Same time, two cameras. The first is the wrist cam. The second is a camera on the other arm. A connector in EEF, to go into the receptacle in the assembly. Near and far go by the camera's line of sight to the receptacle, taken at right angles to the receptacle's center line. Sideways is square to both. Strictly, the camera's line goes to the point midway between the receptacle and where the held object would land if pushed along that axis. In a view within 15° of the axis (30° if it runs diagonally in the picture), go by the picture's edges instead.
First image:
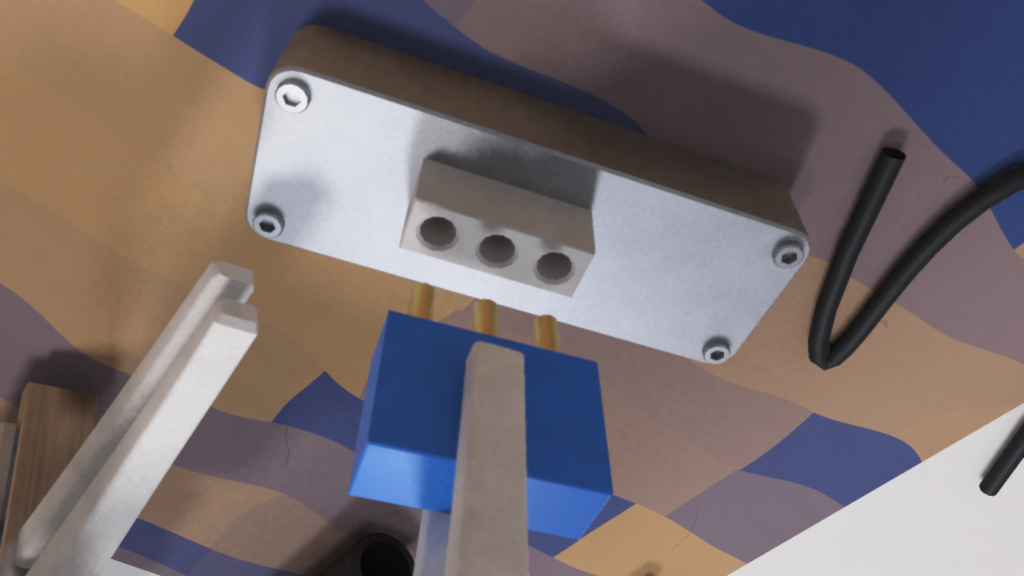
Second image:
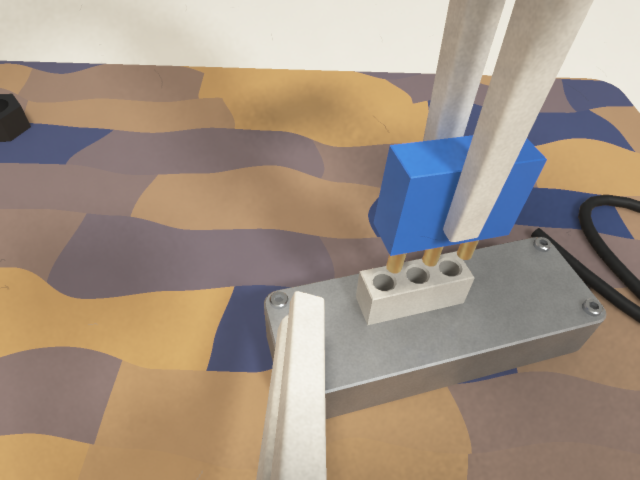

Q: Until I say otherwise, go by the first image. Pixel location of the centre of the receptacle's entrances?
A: (496, 251)
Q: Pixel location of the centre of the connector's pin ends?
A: (485, 308)
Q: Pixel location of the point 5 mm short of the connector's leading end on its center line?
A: (485, 326)
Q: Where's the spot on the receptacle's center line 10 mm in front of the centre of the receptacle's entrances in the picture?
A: (494, 284)
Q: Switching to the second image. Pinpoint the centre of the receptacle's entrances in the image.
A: (417, 273)
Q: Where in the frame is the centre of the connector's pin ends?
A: (429, 260)
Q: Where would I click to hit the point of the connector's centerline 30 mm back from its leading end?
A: (456, 186)
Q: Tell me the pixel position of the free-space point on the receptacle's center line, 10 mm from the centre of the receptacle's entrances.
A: (423, 254)
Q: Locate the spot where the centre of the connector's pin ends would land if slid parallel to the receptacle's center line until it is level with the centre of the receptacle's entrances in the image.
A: (422, 284)
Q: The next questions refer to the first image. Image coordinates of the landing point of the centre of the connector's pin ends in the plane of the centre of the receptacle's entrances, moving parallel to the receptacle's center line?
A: (488, 268)
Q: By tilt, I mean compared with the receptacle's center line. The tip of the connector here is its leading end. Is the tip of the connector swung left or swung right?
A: It's swung left.
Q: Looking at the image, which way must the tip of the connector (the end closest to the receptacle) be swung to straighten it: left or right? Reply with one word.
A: right
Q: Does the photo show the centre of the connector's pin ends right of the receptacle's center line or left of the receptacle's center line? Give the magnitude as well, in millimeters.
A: left, 1 mm
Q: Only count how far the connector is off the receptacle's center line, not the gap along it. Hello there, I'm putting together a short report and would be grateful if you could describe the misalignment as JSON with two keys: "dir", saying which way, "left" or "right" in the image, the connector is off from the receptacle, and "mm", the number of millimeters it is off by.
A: {"dir": "left", "mm": 1}
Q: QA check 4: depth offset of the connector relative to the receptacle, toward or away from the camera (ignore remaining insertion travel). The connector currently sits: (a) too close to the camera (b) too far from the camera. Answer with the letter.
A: b
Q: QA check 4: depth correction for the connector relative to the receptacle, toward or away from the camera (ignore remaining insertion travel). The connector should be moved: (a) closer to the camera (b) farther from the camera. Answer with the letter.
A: a
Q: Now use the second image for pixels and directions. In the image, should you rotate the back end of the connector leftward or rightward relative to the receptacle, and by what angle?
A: Leftward, 2°
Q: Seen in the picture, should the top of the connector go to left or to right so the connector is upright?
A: left
